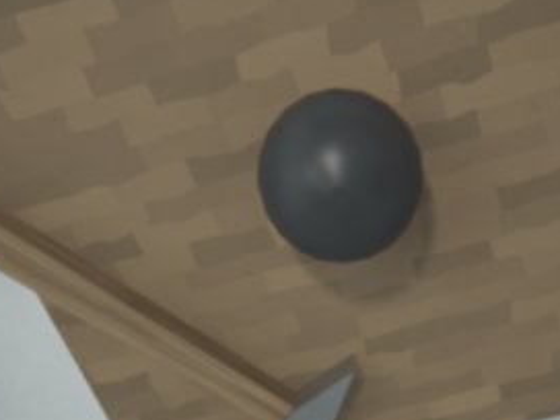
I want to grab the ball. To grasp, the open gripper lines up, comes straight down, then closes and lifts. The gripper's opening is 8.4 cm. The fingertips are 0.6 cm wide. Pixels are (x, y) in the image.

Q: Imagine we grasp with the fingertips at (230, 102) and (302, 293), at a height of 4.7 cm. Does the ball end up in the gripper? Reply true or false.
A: false
